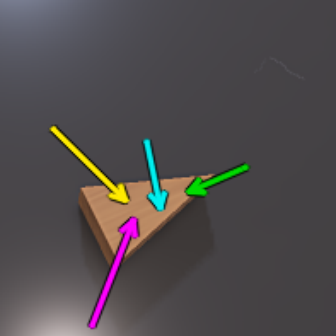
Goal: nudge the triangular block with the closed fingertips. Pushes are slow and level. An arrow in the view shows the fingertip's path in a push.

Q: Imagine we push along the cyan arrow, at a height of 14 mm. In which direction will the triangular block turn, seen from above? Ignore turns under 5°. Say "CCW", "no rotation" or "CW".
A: CW
